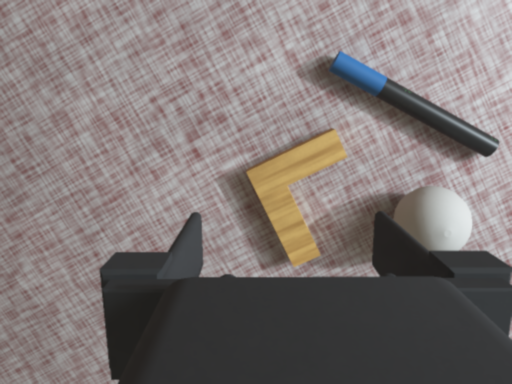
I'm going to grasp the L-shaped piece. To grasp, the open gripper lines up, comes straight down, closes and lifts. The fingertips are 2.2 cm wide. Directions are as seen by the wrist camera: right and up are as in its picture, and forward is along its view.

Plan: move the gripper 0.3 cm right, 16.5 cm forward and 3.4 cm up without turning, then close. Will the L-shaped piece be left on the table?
Yes.
